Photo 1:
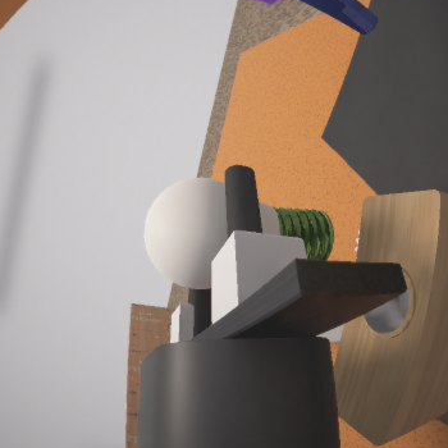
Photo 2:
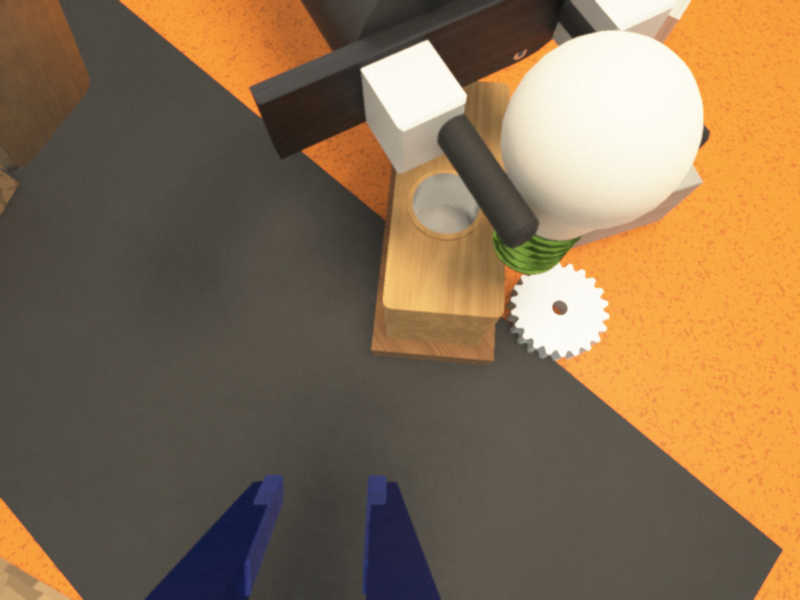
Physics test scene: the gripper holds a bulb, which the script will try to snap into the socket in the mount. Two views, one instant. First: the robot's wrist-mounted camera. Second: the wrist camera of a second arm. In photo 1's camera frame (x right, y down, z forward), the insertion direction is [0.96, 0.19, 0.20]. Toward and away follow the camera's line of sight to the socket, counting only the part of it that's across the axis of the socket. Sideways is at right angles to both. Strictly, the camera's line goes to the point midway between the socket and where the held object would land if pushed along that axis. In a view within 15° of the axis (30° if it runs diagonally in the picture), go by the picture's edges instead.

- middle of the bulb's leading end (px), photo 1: (319, 238)
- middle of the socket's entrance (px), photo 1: (384, 301)
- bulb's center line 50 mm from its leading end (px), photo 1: (210, 234)
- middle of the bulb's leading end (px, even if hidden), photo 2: (527, 242)
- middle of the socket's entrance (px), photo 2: (446, 202)
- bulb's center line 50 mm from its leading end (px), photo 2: (587, 147)
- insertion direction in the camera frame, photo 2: [-0.01, 0.30, 0.95]
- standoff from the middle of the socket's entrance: 20 mm
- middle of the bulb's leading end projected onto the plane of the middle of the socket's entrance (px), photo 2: (514, 263)
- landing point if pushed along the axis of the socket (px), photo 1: (351, 241)
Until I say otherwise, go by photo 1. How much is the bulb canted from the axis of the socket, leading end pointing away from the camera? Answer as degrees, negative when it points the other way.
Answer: -3.0
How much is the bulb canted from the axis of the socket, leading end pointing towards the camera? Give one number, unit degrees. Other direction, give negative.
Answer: 3.0
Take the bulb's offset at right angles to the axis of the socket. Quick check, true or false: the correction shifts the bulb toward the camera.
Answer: True
